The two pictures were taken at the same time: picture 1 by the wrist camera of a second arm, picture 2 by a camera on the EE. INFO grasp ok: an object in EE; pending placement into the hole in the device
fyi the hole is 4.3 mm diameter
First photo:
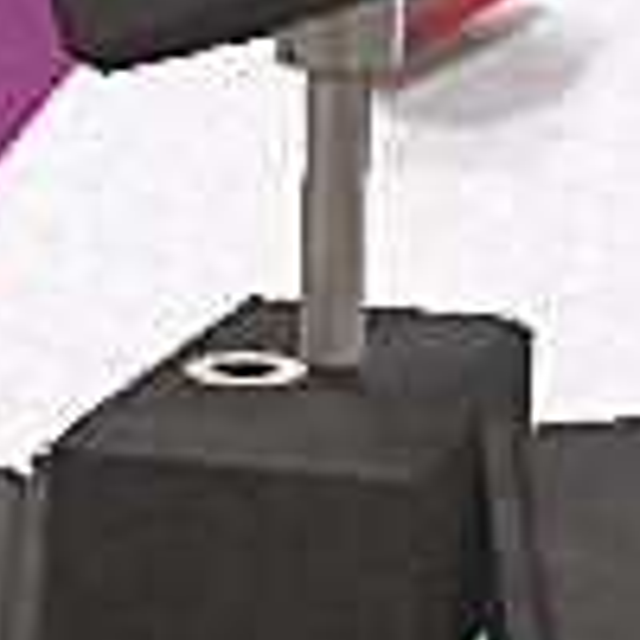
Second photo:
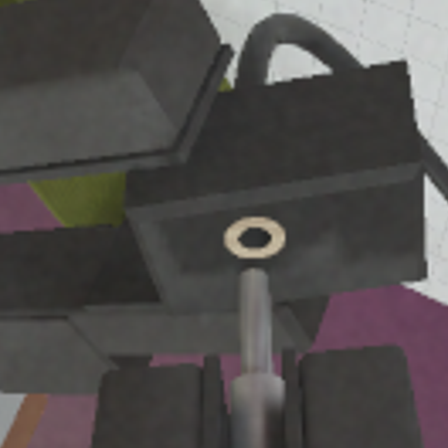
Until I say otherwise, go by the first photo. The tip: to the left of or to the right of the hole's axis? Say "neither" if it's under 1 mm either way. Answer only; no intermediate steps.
right

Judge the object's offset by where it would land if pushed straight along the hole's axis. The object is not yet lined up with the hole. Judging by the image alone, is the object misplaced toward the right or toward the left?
Toward the right

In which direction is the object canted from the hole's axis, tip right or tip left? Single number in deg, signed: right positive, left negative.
0

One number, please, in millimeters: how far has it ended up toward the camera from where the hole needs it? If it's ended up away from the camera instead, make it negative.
+2.9 mm

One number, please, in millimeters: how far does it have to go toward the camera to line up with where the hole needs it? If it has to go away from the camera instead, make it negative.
-2.9 mm
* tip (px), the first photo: (331, 367)
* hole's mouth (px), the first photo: (245, 369)
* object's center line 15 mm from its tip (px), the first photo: (337, 117)
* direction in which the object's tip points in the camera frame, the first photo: [-0.01, 0.91, 0.42]
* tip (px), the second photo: (253, 275)
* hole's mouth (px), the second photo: (254, 238)
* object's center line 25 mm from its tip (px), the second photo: (259, 437)
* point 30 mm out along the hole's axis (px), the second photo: (265, 440)
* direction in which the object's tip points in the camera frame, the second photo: [-0.02, -0.89, 0.46]
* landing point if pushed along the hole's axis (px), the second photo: (252, 269)
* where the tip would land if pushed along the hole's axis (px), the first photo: (330, 382)
